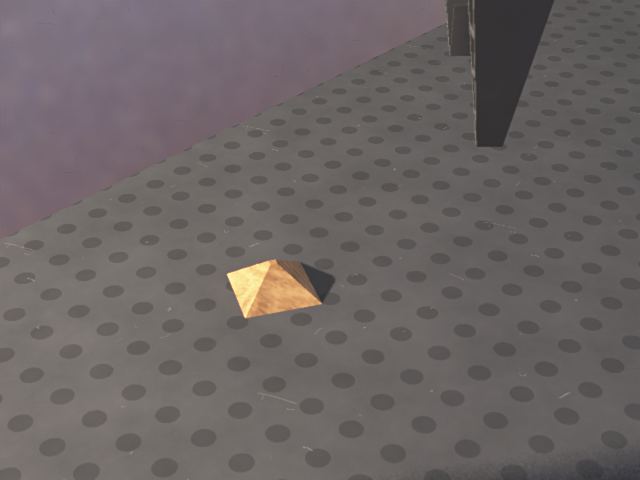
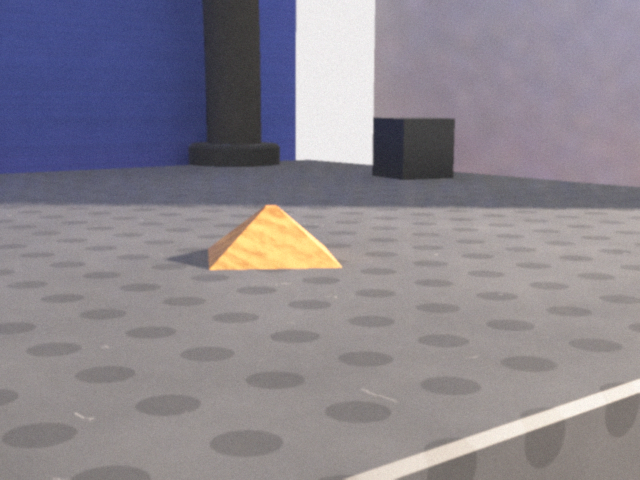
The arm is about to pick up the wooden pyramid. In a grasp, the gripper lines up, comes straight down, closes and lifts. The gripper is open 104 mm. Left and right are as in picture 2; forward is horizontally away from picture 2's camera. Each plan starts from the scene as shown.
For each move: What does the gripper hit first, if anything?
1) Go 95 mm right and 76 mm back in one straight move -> Nothing
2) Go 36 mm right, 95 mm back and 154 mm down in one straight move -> Nothing
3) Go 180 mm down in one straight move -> The table
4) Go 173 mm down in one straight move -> The table
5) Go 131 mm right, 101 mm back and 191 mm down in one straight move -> The table
